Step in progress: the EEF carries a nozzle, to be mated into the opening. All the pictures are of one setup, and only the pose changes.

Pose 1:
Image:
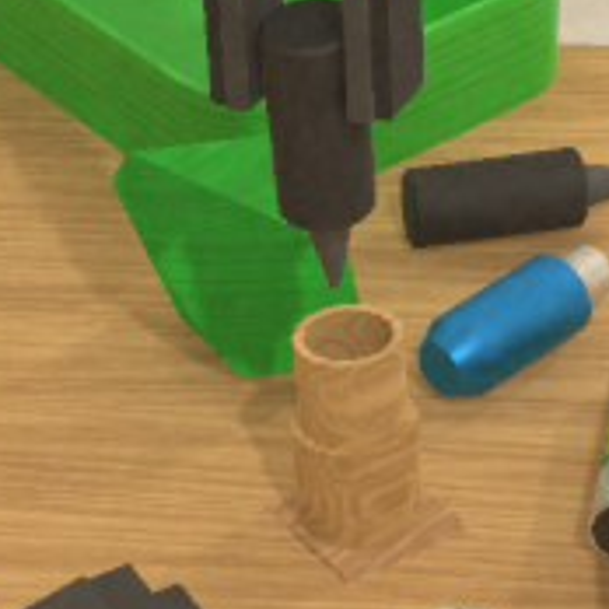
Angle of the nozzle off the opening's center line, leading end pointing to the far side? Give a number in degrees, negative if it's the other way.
5
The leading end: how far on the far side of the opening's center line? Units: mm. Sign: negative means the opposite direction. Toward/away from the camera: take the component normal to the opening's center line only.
1.5
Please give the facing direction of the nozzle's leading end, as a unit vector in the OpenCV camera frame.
[0.16, 0.70, 0.69]

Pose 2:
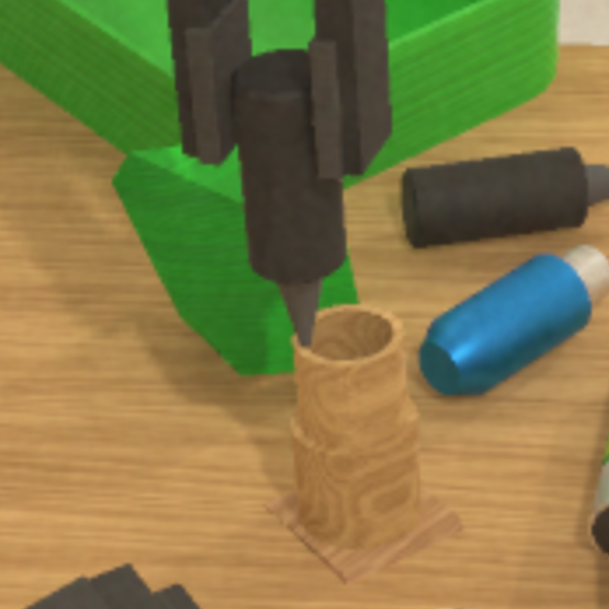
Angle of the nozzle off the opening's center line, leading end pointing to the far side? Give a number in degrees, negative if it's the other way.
0
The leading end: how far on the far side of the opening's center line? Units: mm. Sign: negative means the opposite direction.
-4.4
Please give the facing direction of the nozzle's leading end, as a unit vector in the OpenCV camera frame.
[0.14, 0.77, 0.63]

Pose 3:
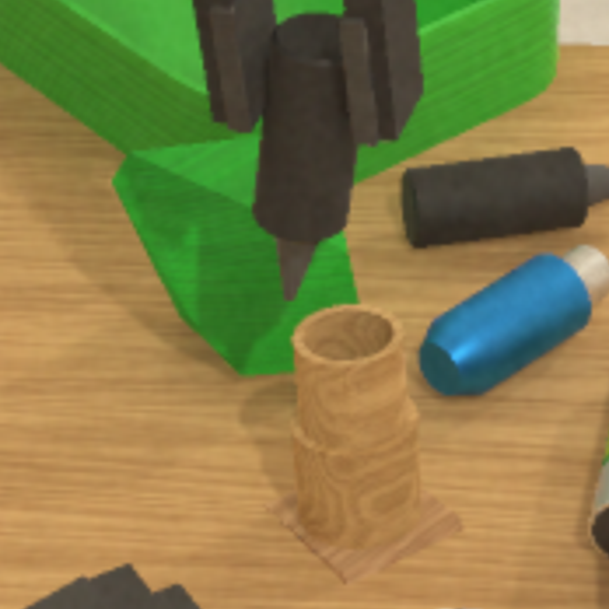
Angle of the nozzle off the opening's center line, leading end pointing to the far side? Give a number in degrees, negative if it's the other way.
4
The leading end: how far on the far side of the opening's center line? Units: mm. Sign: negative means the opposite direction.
11.5
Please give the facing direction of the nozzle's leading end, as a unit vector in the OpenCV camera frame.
[-0.03, 0.73, 0.69]

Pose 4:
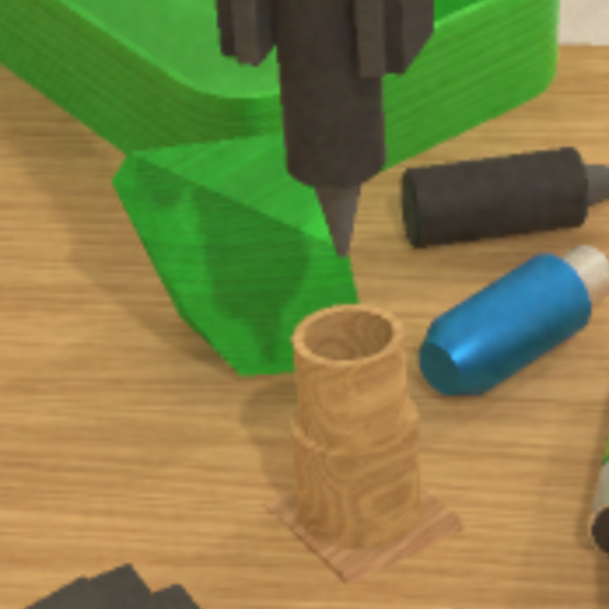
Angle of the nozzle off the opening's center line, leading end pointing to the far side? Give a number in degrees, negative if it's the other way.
0
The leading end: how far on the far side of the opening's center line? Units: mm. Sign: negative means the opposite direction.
0.0
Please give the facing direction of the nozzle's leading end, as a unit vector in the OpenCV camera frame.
[0.14, 0.77, 0.63]

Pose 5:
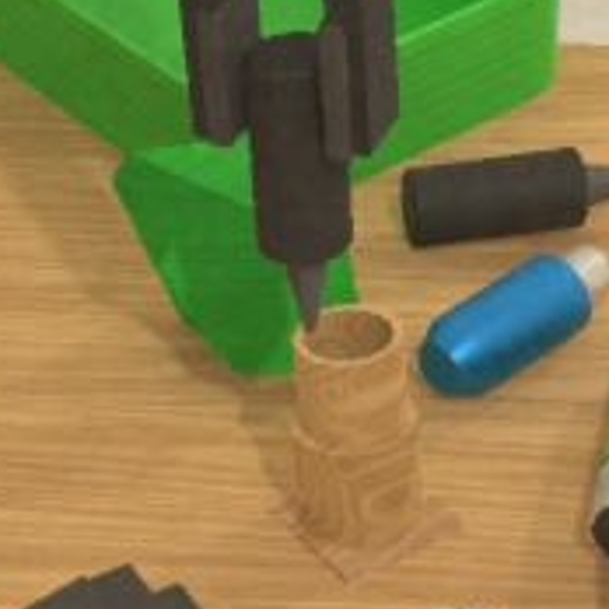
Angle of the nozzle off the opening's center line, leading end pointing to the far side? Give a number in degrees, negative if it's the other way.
-2
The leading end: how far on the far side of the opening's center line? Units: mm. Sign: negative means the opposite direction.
3.2
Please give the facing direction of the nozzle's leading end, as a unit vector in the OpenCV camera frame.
[0.12, 0.79, 0.60]

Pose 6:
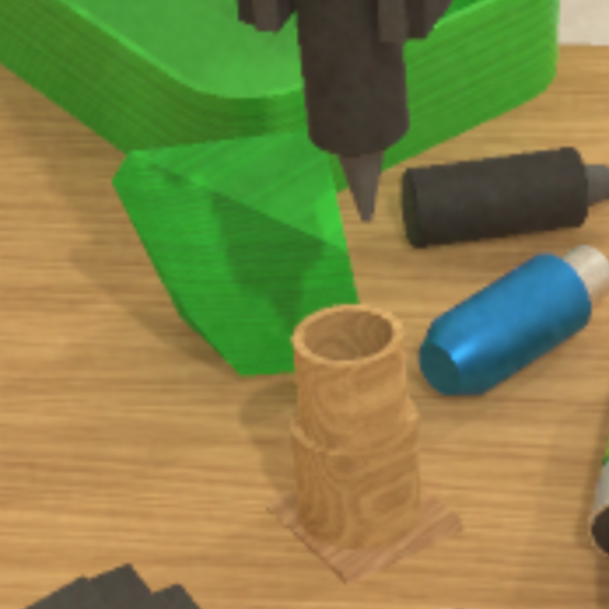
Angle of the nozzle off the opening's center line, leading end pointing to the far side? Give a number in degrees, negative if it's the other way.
2
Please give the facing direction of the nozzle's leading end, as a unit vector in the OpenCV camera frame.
[0.17, 0.74, 0.65]

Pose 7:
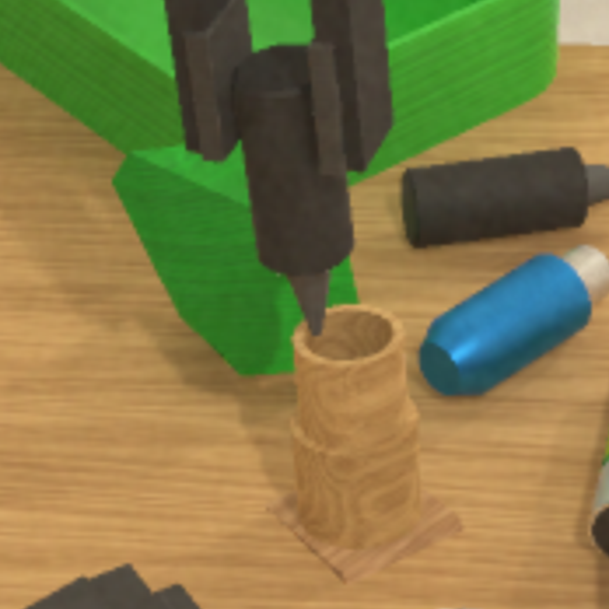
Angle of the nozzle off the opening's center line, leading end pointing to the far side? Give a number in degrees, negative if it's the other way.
2
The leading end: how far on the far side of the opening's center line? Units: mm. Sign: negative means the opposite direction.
0.2
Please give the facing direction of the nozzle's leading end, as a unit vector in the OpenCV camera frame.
[0.18, 0.74, 0.64]

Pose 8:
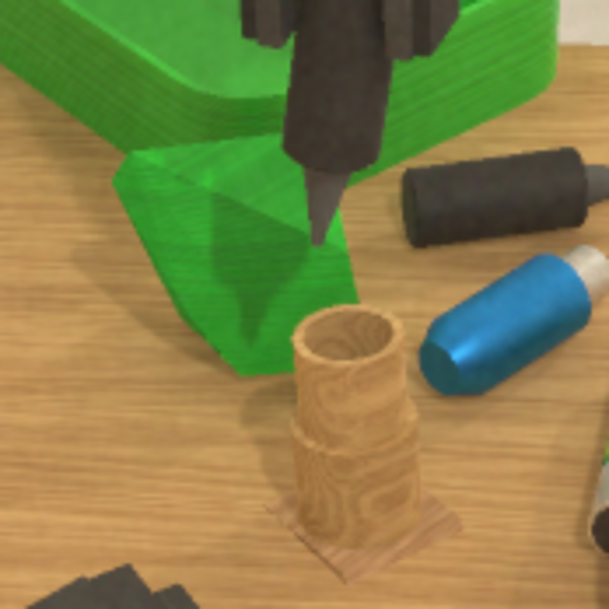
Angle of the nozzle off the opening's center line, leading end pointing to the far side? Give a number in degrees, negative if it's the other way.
-4
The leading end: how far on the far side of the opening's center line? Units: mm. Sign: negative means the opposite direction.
2.3
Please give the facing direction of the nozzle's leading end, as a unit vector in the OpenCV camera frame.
[-0.06, 0.81, 0.59]
